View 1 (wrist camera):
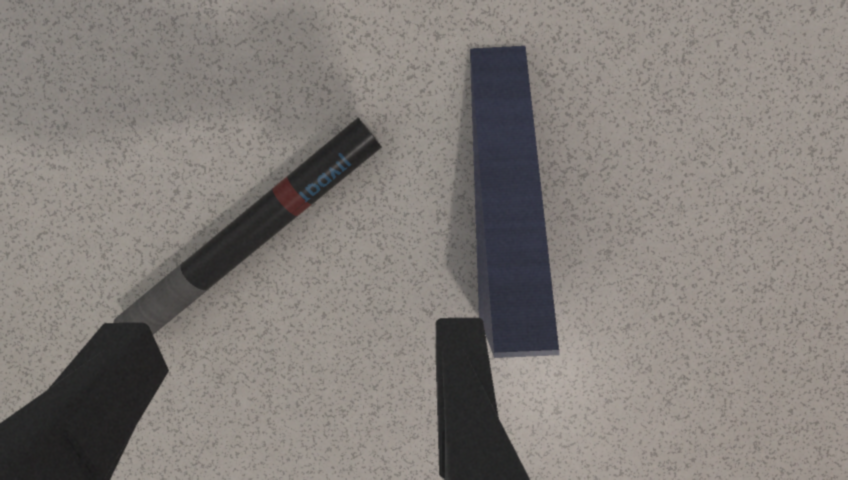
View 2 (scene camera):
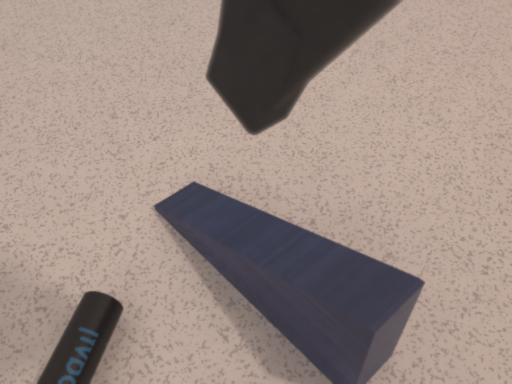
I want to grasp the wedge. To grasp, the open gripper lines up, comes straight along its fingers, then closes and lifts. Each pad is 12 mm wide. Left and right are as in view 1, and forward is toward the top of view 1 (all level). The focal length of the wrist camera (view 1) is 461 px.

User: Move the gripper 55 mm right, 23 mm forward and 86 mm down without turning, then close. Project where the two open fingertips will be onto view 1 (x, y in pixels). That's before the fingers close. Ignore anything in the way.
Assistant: [425, 210] and [574, 207]

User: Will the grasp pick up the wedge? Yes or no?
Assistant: Yes
